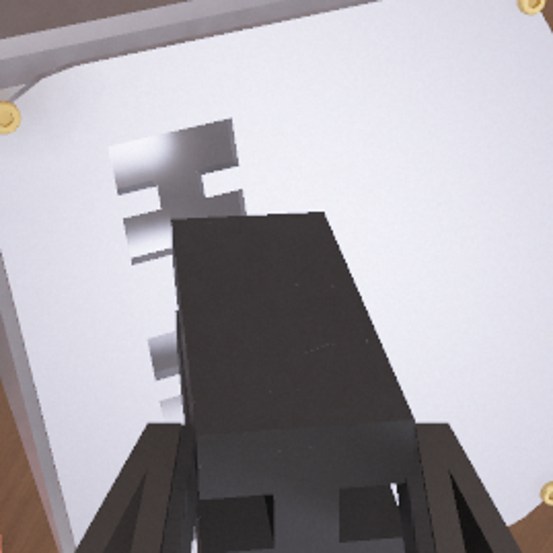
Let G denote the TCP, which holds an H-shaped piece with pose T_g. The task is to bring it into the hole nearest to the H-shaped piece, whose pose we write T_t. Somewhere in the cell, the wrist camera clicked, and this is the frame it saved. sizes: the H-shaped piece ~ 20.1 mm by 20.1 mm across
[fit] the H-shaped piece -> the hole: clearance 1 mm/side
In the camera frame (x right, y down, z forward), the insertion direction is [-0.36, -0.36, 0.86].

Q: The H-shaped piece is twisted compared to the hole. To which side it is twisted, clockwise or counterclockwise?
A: Clockwise

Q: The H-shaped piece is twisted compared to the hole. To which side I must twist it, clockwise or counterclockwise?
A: Counterclockwise

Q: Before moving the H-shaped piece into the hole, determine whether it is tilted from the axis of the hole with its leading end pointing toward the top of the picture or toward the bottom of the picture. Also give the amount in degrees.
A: up, 2°

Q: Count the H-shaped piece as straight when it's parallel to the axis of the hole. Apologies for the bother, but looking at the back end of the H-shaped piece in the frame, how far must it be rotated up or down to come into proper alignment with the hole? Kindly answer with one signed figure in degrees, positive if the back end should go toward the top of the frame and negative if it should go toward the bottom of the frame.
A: +2°

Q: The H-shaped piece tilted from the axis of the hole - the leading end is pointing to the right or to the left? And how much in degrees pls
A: right, 13°

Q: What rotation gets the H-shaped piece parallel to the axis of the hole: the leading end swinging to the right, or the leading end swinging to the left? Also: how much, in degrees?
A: left, 13°

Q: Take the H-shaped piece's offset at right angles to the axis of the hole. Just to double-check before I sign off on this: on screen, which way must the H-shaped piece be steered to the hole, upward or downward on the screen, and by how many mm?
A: Downward, 4 mm

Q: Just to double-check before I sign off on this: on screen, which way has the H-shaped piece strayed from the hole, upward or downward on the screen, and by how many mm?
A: Upward, 4 mm
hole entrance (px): (181, 192)
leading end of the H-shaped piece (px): (249, 285)
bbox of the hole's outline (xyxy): [109, 120, 248, 261]
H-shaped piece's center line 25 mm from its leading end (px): (271, 375)
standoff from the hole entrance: 52 mm
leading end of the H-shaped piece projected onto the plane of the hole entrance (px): (151, 174)
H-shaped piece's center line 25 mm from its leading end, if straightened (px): (318, 363)
